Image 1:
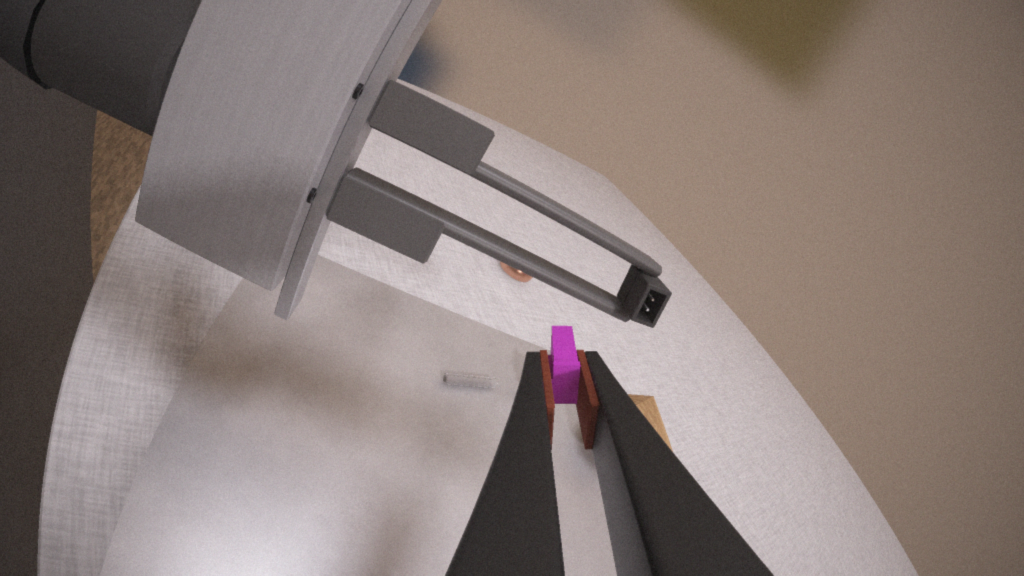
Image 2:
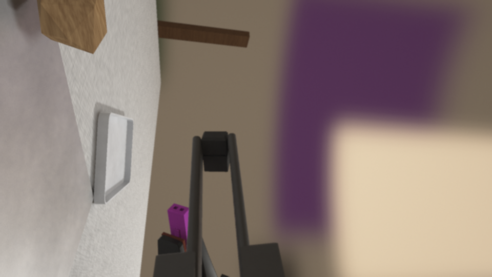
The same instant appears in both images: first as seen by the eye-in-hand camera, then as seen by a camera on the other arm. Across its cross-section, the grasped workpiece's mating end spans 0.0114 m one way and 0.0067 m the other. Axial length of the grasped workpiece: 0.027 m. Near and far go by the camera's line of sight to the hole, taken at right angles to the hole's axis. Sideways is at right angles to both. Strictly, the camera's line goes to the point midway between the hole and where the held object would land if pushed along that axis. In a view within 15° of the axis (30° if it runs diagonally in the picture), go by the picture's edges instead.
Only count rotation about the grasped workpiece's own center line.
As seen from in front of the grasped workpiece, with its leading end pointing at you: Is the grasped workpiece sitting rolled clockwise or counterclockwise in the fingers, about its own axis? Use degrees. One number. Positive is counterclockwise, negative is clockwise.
0.0
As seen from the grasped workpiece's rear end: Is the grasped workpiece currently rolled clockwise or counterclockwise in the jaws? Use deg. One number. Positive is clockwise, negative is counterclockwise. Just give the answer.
0.0
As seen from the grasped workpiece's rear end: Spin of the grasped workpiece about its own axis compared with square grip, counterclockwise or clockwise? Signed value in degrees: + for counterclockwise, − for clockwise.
0.0
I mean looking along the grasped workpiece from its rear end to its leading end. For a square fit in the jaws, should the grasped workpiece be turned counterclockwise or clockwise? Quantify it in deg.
0.0°
